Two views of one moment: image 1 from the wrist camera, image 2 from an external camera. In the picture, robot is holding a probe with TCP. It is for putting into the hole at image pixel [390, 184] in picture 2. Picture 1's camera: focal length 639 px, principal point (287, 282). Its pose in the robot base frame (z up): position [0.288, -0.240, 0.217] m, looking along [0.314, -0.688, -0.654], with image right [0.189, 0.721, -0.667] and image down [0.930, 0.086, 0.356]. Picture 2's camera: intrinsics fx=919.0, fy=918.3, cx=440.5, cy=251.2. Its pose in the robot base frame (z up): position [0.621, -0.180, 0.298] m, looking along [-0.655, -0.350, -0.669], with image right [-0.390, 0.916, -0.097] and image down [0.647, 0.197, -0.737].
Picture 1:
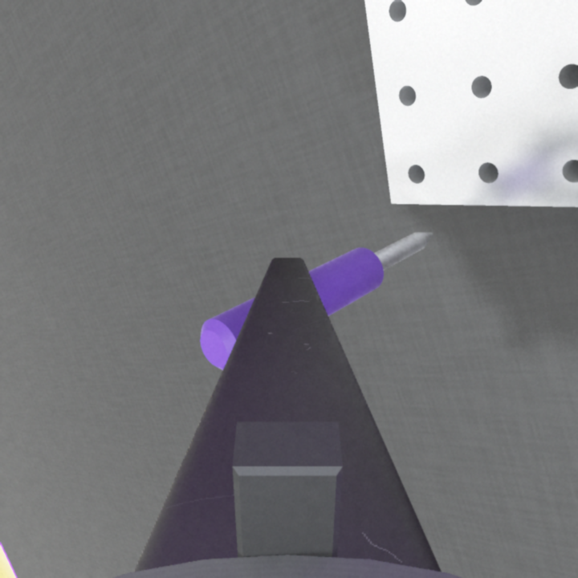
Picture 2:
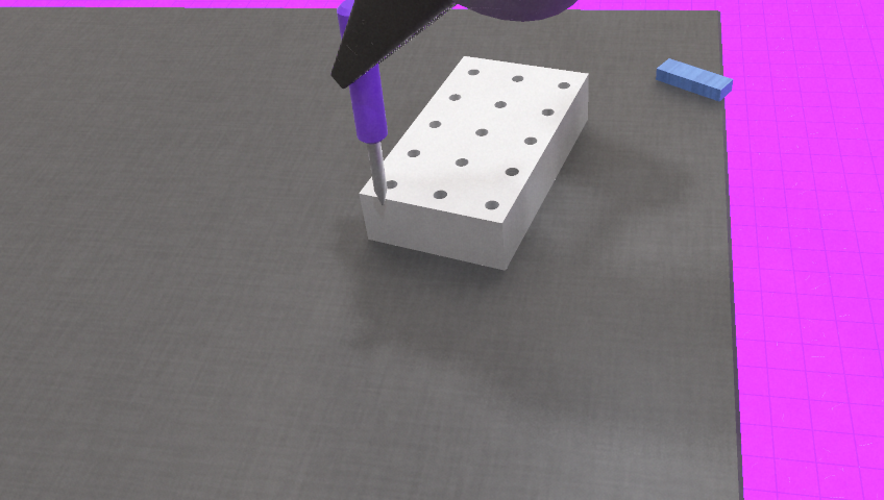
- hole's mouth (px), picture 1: (416, 174)
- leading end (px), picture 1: (432, 233)
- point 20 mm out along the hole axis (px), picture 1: (382, 190)
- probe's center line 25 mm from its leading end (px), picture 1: (389, 255)
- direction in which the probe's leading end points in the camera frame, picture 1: [0.67, -0.32, 0.67]
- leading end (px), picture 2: (383, 205)
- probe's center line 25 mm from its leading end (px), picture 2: (376, 159)
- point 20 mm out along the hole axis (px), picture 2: (384, 149)
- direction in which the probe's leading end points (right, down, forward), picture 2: [0.08, 0.76, 0.65]
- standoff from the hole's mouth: 4.1 mm
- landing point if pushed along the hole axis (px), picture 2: (384, 212)
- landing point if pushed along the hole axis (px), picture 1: (438, 229)
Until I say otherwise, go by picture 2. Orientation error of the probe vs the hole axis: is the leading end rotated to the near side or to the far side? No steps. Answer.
near side
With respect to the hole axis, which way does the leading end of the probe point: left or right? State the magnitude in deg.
1.4° left
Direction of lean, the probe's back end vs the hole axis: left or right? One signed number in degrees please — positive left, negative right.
-1.4
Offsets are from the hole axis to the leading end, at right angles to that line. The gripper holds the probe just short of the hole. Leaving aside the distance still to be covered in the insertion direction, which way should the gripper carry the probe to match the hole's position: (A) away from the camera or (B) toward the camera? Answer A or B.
A
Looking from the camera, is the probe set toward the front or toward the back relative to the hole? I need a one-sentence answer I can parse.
It is set toward the front.
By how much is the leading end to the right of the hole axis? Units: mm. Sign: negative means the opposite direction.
-5.1
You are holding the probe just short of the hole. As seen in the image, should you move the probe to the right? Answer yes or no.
Yes
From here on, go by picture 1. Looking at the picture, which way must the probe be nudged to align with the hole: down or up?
Up
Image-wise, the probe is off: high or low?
Low
